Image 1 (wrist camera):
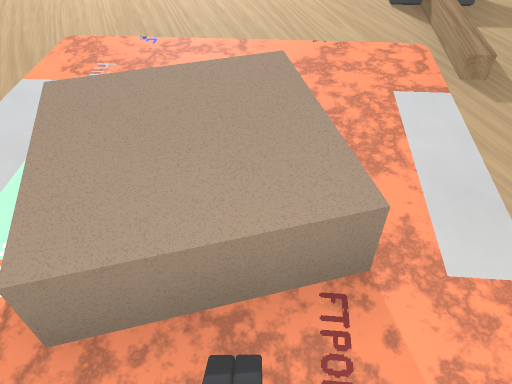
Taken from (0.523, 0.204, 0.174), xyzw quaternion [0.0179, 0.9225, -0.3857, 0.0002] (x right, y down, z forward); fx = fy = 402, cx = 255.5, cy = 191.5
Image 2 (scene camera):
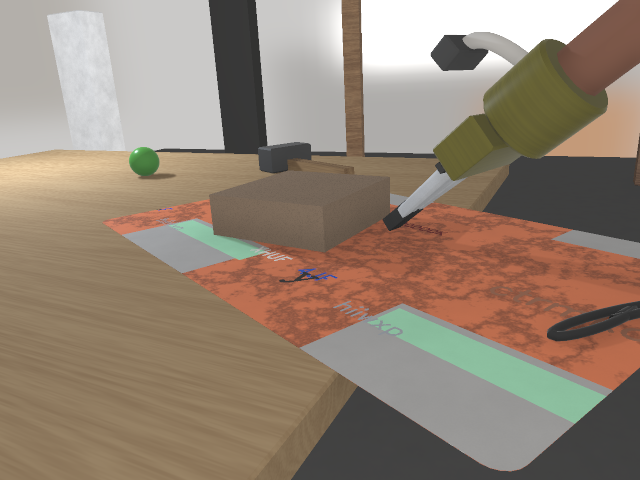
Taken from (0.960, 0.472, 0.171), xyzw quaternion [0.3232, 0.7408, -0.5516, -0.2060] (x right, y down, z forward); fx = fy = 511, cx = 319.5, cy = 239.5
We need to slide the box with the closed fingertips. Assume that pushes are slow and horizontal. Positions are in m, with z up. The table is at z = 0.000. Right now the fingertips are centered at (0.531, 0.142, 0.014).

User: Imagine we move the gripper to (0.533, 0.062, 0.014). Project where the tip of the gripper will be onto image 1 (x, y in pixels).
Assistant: (231, 219)

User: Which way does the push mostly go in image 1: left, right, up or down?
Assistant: up

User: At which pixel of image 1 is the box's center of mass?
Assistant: (190, 166)

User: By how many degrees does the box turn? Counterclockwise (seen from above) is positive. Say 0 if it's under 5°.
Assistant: 6
